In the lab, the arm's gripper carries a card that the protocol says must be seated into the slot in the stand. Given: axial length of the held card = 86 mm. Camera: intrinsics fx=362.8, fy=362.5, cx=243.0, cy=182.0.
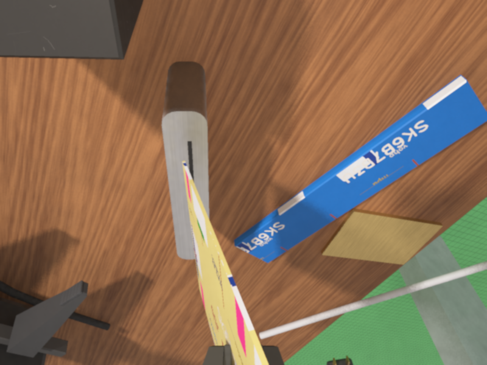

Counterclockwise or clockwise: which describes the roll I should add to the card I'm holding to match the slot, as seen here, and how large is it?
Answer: Clockwise, 3°.
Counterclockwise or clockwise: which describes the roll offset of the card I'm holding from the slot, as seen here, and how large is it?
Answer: Counterclockwise, 3°.
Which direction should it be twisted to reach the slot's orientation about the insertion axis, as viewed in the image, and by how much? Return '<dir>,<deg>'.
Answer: clockwise,3
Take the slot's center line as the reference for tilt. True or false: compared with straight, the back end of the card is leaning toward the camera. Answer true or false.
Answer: true
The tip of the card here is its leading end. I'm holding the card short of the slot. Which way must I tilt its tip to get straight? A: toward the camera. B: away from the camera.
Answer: A
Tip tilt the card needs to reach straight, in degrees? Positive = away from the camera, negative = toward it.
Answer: -18°
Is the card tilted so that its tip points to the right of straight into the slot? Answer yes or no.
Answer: no
